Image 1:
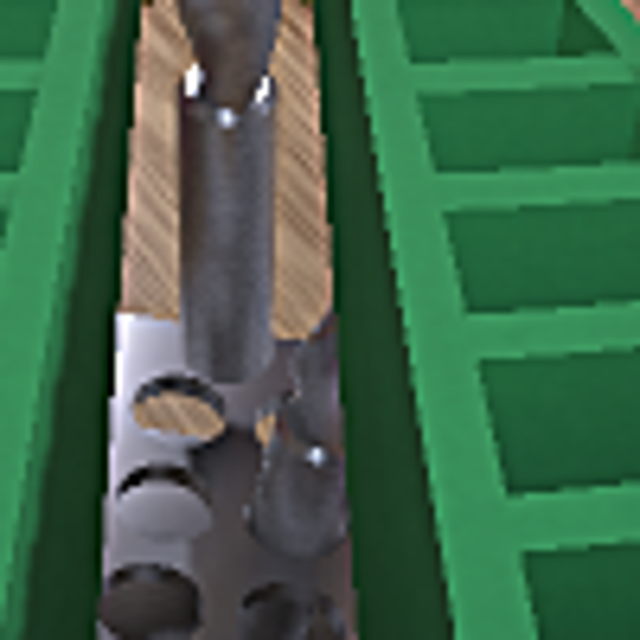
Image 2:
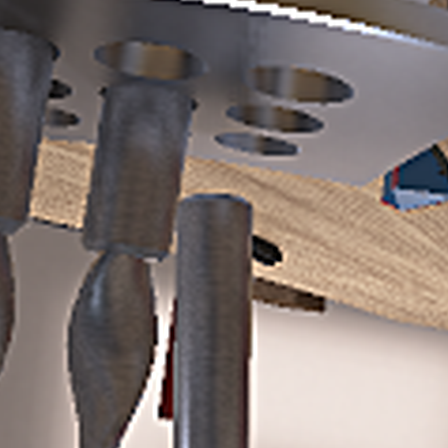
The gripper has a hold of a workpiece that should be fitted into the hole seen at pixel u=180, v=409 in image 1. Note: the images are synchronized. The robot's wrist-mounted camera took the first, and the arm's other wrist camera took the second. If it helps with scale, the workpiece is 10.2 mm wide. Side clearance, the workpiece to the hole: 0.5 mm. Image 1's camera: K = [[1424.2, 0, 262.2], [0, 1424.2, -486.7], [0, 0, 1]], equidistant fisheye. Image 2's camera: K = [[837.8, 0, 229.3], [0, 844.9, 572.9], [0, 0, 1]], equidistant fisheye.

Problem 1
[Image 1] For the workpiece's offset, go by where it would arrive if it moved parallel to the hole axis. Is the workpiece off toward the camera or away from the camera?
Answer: away from the camera
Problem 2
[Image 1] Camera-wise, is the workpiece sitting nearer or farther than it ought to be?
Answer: farther
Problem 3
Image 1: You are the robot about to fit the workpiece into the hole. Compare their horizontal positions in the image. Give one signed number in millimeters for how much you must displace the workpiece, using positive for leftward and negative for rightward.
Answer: +4.1 mm
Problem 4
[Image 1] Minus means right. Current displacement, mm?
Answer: -4.1 mm
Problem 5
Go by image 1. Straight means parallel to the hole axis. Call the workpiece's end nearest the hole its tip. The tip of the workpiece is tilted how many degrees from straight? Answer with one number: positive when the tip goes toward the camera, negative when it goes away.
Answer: -2°
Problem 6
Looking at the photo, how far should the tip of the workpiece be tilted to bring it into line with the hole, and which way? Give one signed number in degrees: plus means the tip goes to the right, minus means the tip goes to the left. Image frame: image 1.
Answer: -8°
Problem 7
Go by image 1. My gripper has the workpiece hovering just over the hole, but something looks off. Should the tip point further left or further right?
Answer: Further left.
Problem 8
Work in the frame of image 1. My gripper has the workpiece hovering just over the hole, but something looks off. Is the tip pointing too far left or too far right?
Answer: Too far right.
